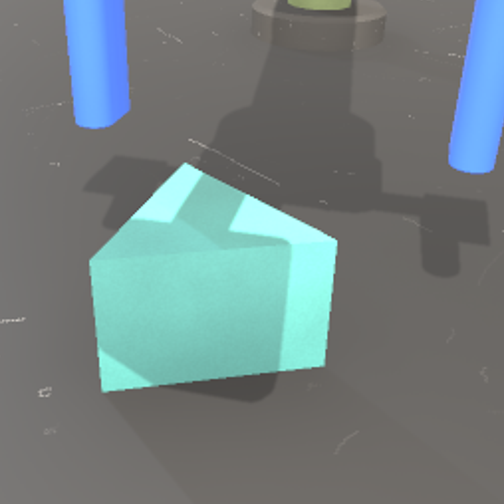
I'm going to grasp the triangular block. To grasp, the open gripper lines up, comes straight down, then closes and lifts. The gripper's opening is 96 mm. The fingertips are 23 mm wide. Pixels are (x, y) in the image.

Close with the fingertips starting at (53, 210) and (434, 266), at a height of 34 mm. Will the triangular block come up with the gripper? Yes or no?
Yes
